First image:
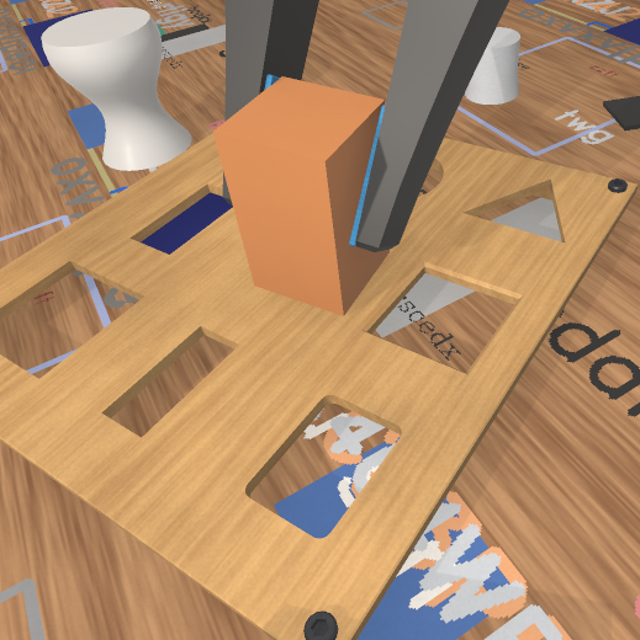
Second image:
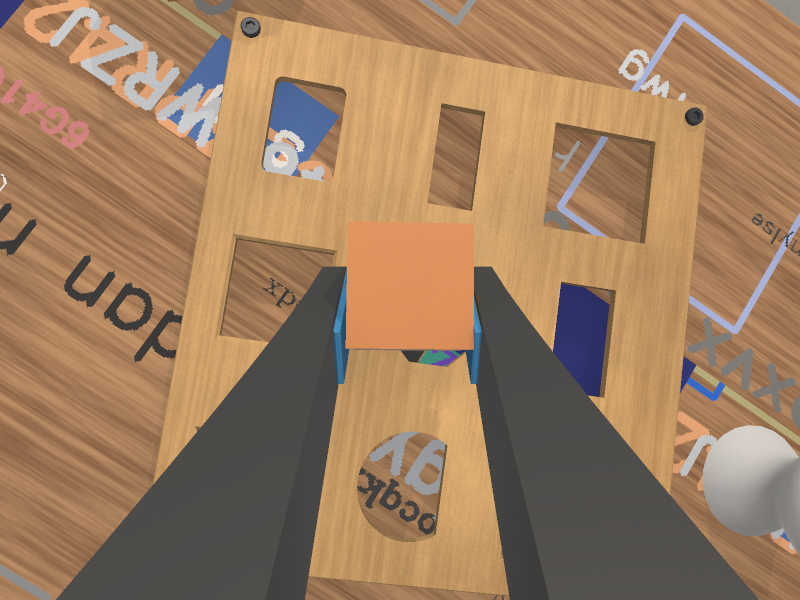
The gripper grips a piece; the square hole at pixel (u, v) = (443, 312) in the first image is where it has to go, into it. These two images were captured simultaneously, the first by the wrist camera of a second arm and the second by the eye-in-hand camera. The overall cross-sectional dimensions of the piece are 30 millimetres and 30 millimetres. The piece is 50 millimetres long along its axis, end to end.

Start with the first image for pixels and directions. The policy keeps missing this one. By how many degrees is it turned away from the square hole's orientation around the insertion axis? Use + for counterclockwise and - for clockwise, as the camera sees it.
8°
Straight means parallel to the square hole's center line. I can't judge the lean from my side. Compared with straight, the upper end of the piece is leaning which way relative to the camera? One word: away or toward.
toward
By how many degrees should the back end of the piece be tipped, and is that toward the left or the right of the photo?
4°, toward the left.
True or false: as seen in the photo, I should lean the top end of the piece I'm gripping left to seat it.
True
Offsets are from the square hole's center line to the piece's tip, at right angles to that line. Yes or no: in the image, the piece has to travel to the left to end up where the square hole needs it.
No
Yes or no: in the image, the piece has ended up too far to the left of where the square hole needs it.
Yes
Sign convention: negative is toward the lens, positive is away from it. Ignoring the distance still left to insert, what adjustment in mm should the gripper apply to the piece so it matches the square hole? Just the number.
-23.5
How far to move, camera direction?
23.5 mm toward the camera.
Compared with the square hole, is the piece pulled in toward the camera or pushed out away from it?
Pushed out
